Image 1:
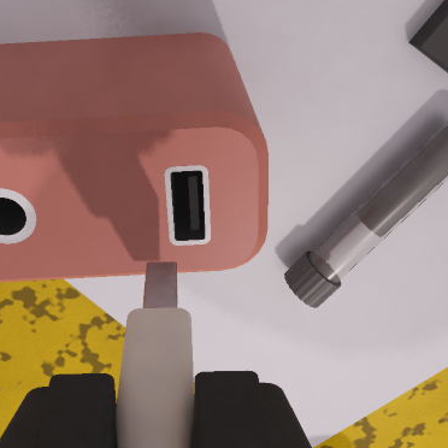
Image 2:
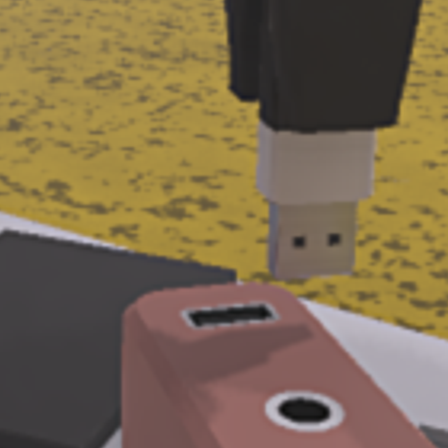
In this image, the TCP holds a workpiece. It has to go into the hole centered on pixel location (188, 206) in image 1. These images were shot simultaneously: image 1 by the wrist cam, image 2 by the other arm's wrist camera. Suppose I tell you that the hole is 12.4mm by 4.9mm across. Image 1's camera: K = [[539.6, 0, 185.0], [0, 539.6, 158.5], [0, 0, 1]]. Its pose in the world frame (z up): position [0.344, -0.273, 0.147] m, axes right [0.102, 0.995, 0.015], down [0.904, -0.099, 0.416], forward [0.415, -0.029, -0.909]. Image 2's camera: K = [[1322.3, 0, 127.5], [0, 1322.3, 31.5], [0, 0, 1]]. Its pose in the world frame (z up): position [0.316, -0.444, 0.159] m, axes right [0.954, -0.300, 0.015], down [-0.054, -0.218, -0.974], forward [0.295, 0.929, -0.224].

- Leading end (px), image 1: (162, 293)
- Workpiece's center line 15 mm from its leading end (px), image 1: (159, 370)
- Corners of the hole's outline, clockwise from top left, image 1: (170, 171), (202, 170), (205, 239), (175, 241)
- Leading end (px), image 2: (310, 271)
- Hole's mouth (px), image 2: (230, 315)
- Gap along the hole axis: 8 mm
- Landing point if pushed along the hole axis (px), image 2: (307, 321)
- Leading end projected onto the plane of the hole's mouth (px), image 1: (163, 263)
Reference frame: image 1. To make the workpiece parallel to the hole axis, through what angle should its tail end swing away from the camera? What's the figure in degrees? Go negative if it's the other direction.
0
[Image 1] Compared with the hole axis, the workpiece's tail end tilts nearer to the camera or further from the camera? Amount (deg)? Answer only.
0°
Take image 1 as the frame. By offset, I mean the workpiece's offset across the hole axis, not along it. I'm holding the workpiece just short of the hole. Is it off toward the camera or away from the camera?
It's off away from the camera.
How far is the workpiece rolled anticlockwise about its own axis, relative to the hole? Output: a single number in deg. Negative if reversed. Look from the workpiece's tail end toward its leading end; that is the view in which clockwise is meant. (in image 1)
-3
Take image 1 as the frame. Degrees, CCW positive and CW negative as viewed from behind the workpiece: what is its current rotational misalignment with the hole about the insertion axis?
-3°
